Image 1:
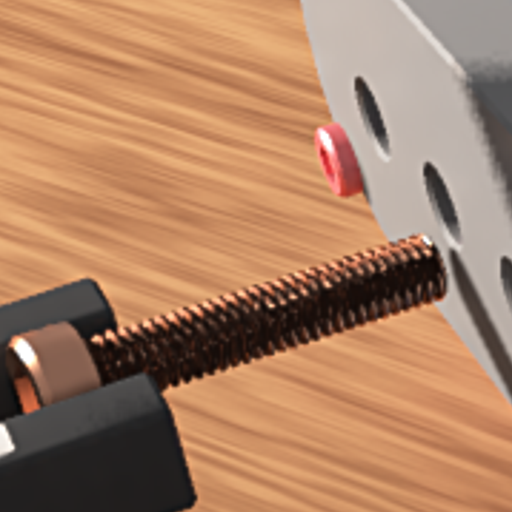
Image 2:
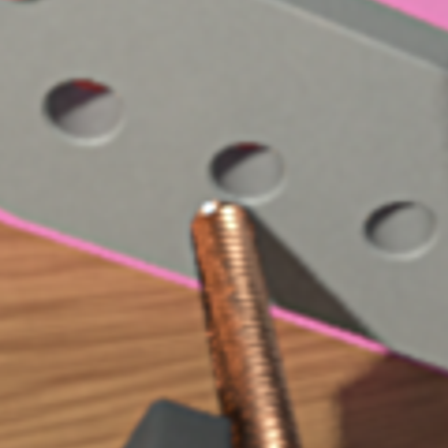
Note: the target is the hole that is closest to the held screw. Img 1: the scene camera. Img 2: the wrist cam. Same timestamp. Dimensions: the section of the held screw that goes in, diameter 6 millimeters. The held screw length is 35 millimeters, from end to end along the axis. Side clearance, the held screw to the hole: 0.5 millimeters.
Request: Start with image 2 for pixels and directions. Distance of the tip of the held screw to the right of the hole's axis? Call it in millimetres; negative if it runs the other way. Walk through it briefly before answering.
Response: Leading end at (220, 224), hole at (247, 173)
Gap along the axis ≈ 1.8 mm
Pushed straight in, it lands at (220, 211)
Its miss has a component of 25.8 px to the left
Scale that way ≈ 10.42 px/mm
Offset = 25.8 / 10.42 = 2.5 mm
Answer: -2.5

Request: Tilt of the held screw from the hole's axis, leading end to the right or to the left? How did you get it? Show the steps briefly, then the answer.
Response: Leading end at (220, 224)
20 mm back along its center line: (252, 390)
If it were straight, that would be at (211, 399)
The difference has a component of 40.6 px to the right
At about 12.49 px/mm, that's 40.6 / 12.49 = 3.3 mm
Its rear end leans asin(3.3 / 20) = 9° that way, so its leading end points to the left
Answer: Left

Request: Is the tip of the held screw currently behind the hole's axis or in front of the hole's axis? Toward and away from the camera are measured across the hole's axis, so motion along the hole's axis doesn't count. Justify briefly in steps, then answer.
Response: Image 2: leading end at (220, 224), hole at (247, 173)
Image 1: leading end at (432, 266), hole at (442, 206)
Let g be the gap along the axis, d the offset away from image 2's camera, and s the offset to the right in image 2
s ≈ -2.5 mm
In image 2 it looks 4.8 mm out along the axis: 0.65 g + 0.76 d + 0.01 s = 4.8
In image 1 it looks 2.5 mm out along the axis: 0.97 g + 0.03 d - 0.22 s = 2.5
Solving: g = 1.9 mm, d = 4.8 mm
Answer: Behind

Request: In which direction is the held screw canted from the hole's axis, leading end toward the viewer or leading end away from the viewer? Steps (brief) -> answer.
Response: If it were straight, the held screw would be seen about 43° from end-on
It's seen about 41° from end-on
Its rear end leans 43 - 41 = 2° toward the viewer, so its leading end points away from the viewer
Answer: Away
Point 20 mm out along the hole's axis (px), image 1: (207, 285)
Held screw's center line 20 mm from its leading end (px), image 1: (207, 338)
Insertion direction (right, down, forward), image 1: [0.88, -0.34, 0.33]
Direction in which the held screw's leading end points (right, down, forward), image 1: [0.81, -0.32, 0.49]
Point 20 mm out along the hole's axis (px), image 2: (244, 341)
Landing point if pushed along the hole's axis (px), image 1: (452, 259)
